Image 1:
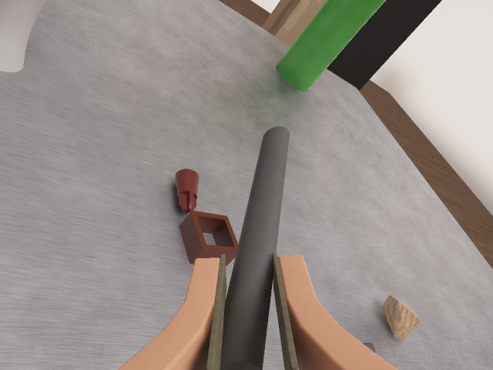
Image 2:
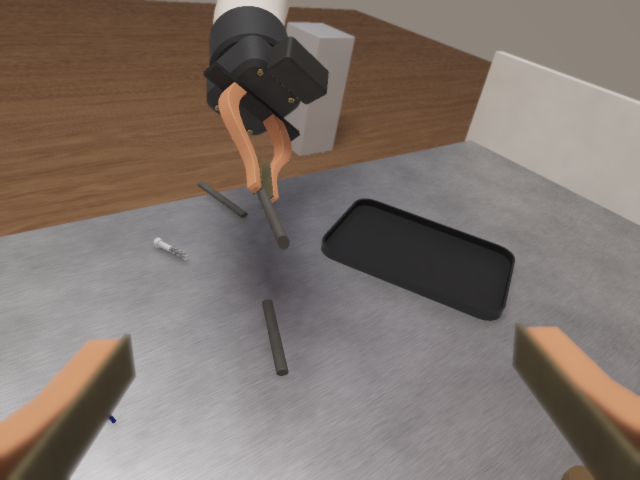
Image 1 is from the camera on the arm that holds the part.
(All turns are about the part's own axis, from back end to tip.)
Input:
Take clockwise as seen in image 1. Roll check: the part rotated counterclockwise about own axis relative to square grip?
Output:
Yes

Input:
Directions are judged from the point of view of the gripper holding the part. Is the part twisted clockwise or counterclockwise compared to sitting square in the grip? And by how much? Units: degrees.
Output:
Counterclockwise, 31°

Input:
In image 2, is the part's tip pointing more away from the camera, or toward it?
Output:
Toward

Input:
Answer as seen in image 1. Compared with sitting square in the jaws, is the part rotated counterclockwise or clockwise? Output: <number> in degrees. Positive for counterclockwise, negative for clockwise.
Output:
31

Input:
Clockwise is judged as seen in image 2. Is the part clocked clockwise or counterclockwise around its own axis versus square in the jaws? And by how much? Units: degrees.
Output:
Clockwise, 31°
